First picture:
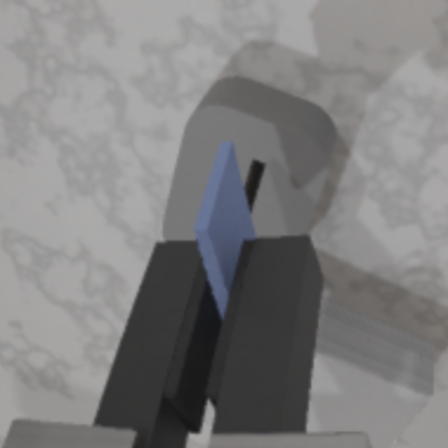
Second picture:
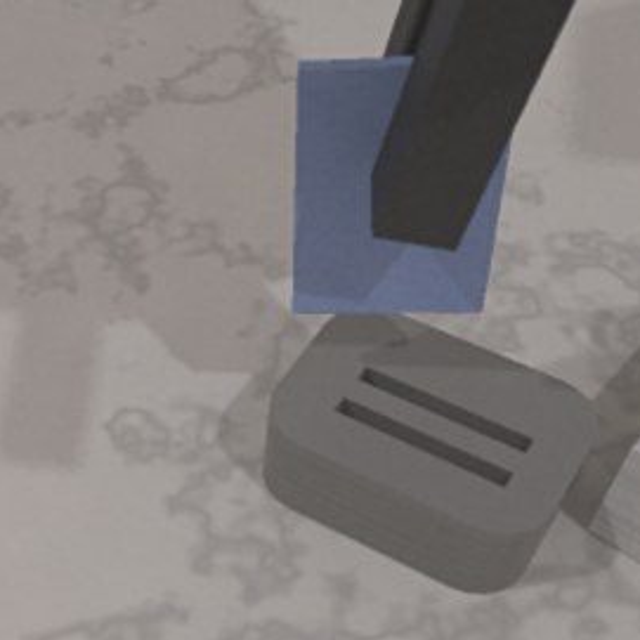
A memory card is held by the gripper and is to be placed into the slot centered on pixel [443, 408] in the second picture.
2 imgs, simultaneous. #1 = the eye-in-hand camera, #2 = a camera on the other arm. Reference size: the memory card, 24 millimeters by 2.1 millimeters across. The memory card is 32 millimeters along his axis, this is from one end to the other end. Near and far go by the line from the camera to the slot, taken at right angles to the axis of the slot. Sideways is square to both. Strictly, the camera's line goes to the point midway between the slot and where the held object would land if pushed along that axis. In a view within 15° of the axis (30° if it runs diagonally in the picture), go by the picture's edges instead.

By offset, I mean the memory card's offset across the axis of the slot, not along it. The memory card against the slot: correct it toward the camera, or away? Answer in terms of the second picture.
toward the camera
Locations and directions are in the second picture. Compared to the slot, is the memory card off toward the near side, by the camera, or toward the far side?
Toward the far side, 2.7 mm.
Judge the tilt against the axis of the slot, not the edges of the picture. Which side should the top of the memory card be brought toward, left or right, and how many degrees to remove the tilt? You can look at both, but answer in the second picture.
Right, 6°
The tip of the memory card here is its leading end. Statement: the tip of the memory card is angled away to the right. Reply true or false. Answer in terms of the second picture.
true
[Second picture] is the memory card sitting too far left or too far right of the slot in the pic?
too far left
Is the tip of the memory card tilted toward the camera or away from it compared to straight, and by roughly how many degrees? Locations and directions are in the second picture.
Toward the camera, 8°
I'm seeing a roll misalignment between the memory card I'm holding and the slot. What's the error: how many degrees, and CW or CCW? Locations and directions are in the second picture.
28° CCW
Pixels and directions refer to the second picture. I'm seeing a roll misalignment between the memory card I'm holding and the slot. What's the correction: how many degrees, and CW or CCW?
28° CW
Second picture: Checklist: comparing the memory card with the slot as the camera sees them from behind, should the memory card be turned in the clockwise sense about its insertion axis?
Yes
